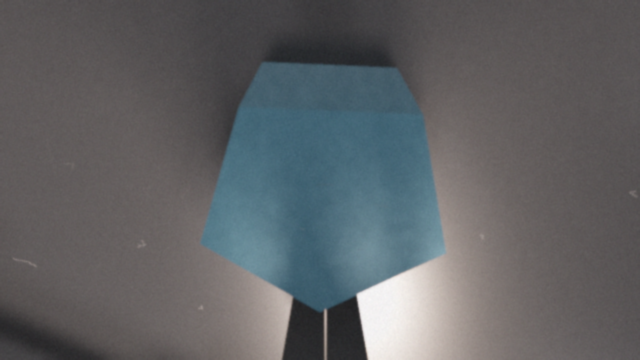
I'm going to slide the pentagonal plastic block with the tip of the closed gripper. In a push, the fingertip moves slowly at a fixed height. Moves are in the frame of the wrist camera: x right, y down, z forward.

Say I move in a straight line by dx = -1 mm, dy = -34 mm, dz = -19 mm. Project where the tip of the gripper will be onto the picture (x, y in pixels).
[322, 215]

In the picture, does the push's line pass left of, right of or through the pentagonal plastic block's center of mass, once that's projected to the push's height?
Through it

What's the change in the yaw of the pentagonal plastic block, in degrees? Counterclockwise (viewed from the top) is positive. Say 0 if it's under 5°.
0
